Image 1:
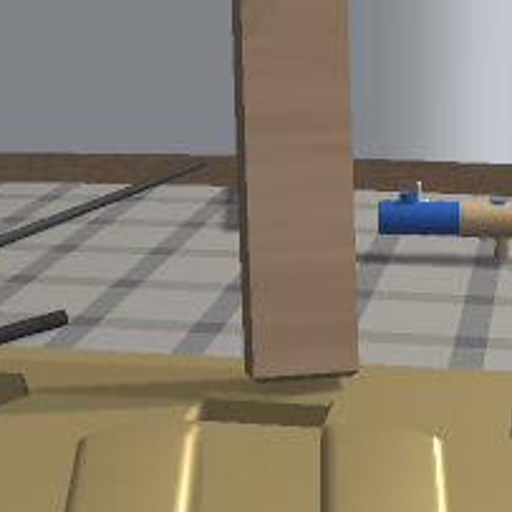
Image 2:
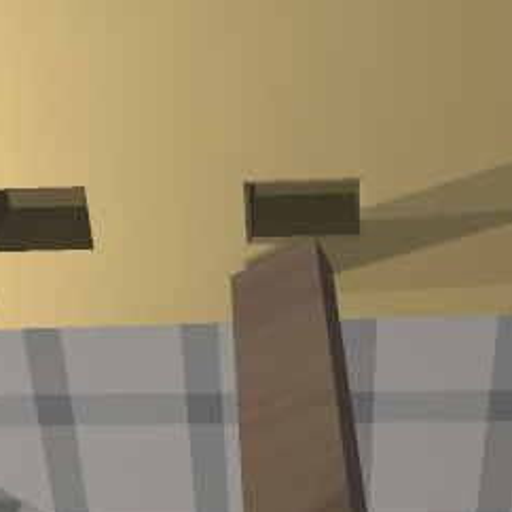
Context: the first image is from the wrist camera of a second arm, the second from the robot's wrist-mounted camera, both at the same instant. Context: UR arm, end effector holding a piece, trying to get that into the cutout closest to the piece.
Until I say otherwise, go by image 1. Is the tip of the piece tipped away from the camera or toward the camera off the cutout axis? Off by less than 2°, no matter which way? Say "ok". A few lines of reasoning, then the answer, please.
If it were straight, the piece would be seen about 68° from end-on
It's seen about 82° from end-on
Its tail end leans 82 - 68 = 14° away from the camera, so its tip points toward the camera
Answer: toward
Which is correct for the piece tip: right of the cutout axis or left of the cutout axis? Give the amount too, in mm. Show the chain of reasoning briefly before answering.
Tip at [301, 377], cutout at [260, 408]
Gap along the axis ≈ 1.6 mm
Pushed straight in, it lands at [301, 386]
Its miss has a component of 41.9 px right
Scale that way ≈ 5.99 px/mm
Offset = 41.9 / 5.99 = 7.0 mm
Answer: 7.0 mm right
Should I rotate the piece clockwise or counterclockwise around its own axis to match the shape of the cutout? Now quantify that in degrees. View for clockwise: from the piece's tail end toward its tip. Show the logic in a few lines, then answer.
Across its tip, its midline runs from [256, 381] to [346, 374]
Matched to the cutout, that would run from [256, 378] to [347, 377]
So it's rolled about 25° counterclockwise
Answer: 25° clockwise
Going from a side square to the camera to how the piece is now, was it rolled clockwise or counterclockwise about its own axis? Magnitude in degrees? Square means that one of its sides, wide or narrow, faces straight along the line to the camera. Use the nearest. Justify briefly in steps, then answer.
Across its tip, its midline runs from [256, 381] to [346, 374]
Square to the camera, that would run from [255, 379] to [348, 376]
So it's rolled about 14° counterclockwise
Answer: 14° counterclockwise
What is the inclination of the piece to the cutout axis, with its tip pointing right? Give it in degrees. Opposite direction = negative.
1
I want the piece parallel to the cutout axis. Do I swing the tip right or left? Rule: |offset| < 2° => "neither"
neither
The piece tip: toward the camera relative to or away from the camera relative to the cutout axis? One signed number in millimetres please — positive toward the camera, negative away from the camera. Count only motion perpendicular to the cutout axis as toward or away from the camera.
-9.1
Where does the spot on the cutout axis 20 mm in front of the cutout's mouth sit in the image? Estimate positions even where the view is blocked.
[256, 292]
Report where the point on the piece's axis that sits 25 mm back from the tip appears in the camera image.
[296, 230]
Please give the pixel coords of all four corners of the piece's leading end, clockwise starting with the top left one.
[252, 379], [342, 372], [351, 376], [259, 383]
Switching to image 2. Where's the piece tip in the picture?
[280, 267]
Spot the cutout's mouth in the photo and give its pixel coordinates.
[305, 211]
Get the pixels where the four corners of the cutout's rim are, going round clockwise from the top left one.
[248, 186], [360, 182], [359, 236], [251, 239]
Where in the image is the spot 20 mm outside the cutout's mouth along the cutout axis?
[306, 256]
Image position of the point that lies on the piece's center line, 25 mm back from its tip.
[289, 355]
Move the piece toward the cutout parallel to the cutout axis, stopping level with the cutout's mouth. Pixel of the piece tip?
[280, 264]
